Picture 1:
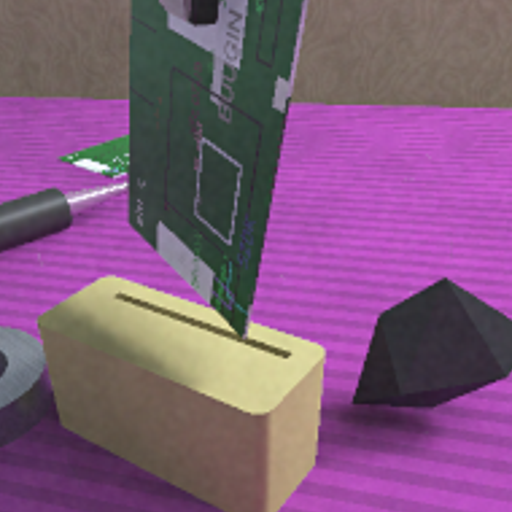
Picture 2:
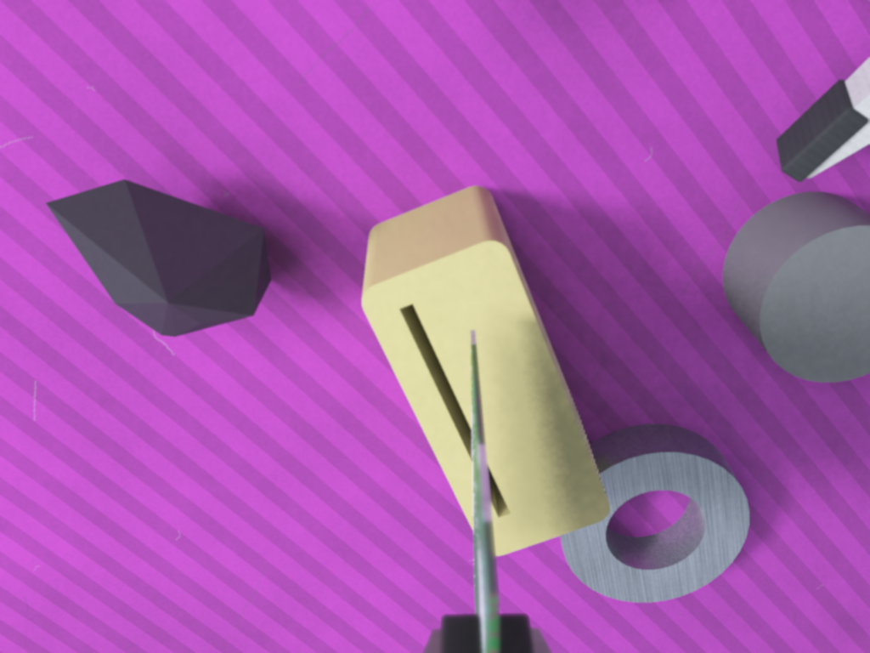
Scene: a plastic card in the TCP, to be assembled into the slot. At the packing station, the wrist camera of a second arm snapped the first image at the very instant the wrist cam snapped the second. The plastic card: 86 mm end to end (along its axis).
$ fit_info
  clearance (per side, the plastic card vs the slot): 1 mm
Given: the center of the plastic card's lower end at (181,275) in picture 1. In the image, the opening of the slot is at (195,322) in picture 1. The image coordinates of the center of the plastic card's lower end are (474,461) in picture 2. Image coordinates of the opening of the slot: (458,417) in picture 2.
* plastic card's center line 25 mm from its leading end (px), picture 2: (478,525)
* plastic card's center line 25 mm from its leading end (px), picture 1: (189,181)

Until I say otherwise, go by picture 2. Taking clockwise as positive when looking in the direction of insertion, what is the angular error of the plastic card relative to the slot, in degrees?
21°

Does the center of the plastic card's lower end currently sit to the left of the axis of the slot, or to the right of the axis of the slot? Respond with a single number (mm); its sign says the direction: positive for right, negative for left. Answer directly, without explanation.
2.2

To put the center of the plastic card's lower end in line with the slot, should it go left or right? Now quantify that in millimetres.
left, 2.2 mm

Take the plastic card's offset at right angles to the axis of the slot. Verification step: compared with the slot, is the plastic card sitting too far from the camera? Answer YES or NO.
YES

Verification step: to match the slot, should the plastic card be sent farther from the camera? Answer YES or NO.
NO
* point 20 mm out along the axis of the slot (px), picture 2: (464,474)
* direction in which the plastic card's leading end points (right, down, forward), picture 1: [-0.08, 0.71, 0.70]

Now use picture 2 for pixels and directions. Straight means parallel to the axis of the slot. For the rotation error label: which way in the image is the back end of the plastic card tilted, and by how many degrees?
Left, 2°

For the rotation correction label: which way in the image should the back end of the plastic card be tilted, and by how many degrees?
Right, 2°
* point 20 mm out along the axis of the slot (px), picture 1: (191,252)
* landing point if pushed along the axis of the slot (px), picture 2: (469,422)
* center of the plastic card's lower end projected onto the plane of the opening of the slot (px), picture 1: (185,323)
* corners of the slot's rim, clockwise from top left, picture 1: (112,296), (119,292), (293,353), (287,359)
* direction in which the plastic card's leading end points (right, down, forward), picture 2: [0.01, -0.27, 0.96]

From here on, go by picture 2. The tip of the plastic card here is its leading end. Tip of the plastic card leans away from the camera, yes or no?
Yes

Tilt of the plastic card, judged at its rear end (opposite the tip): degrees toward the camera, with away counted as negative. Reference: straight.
10°

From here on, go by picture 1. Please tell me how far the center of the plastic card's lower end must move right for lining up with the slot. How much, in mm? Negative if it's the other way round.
2.8

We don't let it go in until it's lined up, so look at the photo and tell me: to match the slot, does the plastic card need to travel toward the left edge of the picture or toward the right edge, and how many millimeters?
Toward the right edge, 2.8 mm
